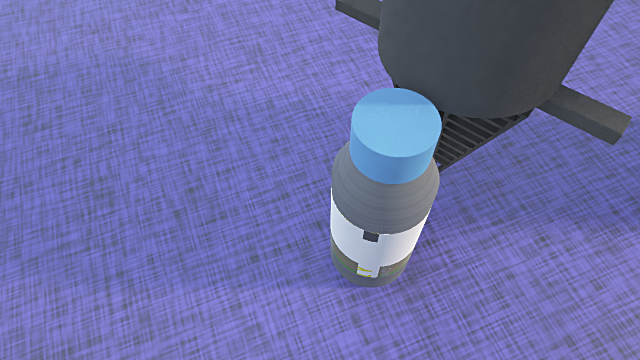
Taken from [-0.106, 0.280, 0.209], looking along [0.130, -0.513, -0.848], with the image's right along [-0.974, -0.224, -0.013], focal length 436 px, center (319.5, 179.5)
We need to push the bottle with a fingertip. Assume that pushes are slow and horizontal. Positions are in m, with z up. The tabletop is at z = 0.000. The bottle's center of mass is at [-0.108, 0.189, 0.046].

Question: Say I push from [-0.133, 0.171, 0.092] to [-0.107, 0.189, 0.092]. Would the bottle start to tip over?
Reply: Yes
